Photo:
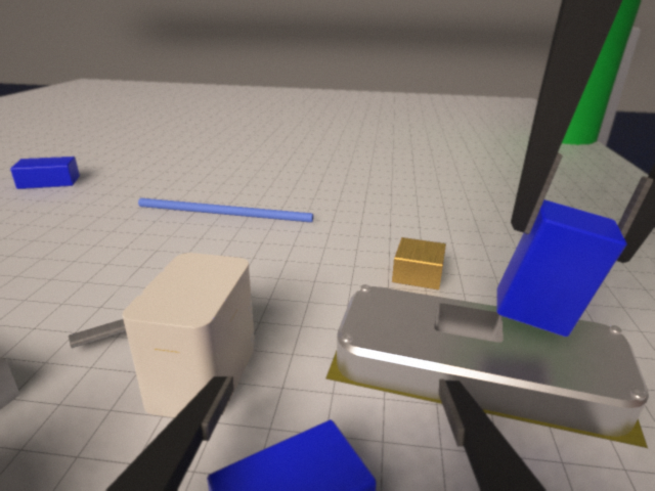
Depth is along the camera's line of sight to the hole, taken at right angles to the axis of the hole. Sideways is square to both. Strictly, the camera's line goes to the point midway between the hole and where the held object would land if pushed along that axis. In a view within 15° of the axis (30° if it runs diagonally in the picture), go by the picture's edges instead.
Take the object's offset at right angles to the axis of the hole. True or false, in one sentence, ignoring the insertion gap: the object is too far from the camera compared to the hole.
False, it is not too far from the camera.
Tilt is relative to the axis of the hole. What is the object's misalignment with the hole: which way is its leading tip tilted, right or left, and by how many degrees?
Left, 10.0 degrees
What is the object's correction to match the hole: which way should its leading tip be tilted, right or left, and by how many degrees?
Right, 10.0 degrees
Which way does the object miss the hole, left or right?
right
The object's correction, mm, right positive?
-21.9 mm
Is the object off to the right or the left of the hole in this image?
The right
